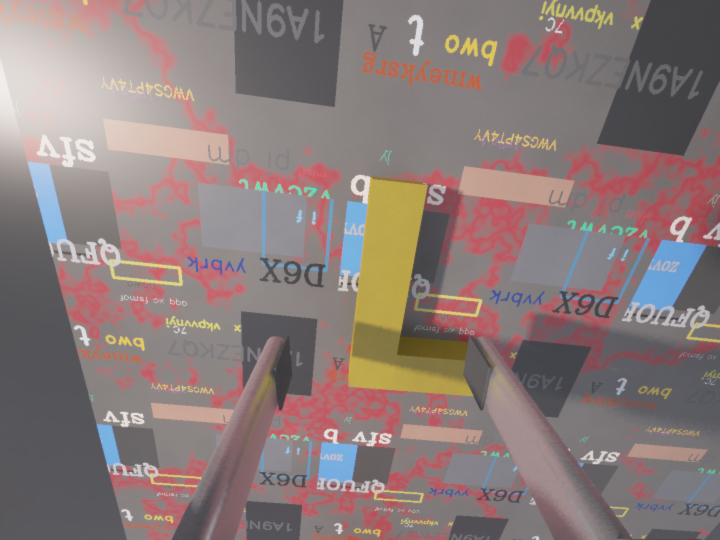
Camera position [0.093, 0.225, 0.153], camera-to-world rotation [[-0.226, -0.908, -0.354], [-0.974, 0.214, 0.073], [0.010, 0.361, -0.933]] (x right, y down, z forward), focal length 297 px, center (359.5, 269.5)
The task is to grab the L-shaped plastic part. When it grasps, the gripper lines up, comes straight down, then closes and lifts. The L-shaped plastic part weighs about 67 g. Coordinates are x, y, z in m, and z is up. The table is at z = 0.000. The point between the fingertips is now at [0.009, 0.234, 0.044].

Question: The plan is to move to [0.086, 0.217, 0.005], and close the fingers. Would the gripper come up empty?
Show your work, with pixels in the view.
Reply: Open fingertips: [292, 164] and [458, 166]
Their height above the table: 0.005 m
Way in: clear.
The fingers overlap it by 0.014 m from their tips.
Width at the pads: 0.024 m
Once gripped, the pads press on it head-on.
Weight: about 67 g
Center of mass: [398, 315], 0.071 m horizontally from the middle of where it's gripped
The pads can hold that.
Answer: No.

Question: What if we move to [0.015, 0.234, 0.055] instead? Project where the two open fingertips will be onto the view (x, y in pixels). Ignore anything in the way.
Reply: [280, 361] and [473, 361]

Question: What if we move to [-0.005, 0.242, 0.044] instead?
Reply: [284, 384] and [452, 383]

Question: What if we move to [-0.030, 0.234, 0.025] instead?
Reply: [319, 391] and [461, 391]

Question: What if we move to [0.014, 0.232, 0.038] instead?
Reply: [295, 338] and [466, 339]

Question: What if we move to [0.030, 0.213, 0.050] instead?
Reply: [322, 312] and [519, 313]

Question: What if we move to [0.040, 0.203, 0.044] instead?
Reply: [342, 279] and [536, 280]
